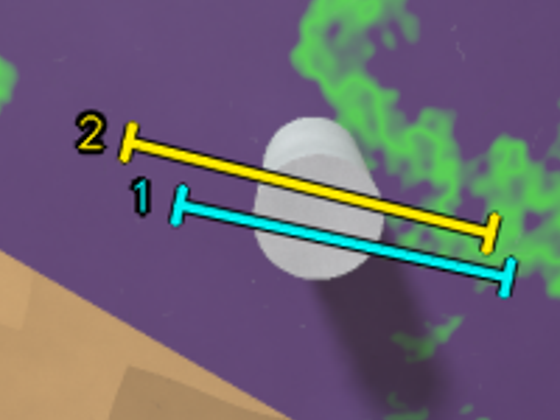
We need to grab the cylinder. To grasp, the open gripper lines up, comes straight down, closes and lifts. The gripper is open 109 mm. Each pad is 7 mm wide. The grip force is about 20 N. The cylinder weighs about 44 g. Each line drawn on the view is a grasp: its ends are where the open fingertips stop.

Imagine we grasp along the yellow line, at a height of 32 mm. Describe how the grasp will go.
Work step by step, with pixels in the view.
Open fingertips: (128, 142) and (490, 233)
Way in: clear.
The fingers overlap it by 27 mm from their tips.
Width at the pads: 32 mm
Once gripped, the pads press on it head-on.
Weight: about 44 g
Center of mass: (315, 189), 1 mm horizontally from the middle of where it's gripped
The pads can hold that.
Answer: It's held firmly, and lifts cleanly.
